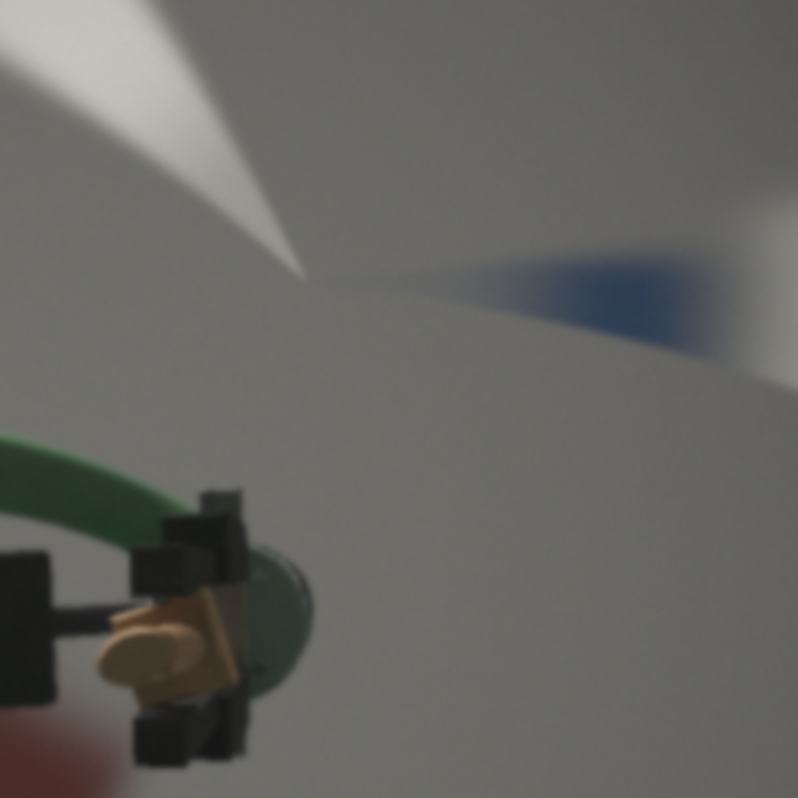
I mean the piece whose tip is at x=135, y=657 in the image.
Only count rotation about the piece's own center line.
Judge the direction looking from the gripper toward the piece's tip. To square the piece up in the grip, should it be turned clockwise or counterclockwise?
counterclockwise
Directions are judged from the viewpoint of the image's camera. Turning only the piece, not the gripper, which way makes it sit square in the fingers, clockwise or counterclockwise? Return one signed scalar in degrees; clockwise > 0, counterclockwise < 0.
17
